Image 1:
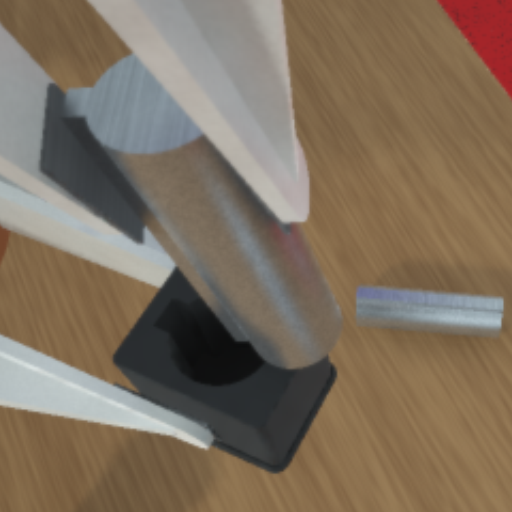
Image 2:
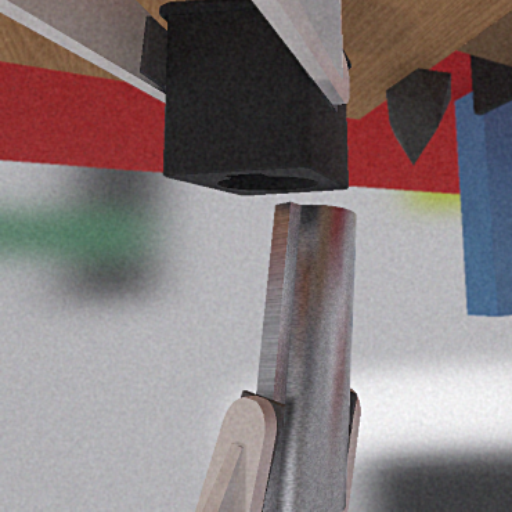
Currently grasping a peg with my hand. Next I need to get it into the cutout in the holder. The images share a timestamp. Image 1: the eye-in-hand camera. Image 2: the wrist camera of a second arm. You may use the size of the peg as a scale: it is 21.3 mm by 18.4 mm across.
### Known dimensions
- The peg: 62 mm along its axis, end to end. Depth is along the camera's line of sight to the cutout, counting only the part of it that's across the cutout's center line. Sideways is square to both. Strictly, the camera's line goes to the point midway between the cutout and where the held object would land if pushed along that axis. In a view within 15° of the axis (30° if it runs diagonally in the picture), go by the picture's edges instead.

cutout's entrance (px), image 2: (269, 184)
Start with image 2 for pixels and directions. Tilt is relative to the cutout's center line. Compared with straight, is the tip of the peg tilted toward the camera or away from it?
The tip is tilted 10° away from the camera.
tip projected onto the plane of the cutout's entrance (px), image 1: (299, 339)
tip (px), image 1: (297, 327)
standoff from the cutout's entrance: 6.3 mm
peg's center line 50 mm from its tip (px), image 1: (198, 161)
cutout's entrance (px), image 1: (221, 337)
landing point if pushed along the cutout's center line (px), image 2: (318, 190)
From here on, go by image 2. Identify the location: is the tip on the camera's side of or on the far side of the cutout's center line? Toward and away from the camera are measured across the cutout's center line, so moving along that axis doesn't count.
far side
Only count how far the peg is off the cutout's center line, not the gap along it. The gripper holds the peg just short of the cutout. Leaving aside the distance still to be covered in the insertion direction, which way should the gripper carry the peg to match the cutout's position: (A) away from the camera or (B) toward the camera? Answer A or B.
B
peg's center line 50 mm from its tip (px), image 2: (304, 442)
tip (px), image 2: (319, 215)
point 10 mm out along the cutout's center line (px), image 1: (212, 317)
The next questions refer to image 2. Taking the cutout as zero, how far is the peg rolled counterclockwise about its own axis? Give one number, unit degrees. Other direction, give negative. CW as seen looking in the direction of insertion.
25
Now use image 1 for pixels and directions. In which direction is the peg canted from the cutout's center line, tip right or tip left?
right
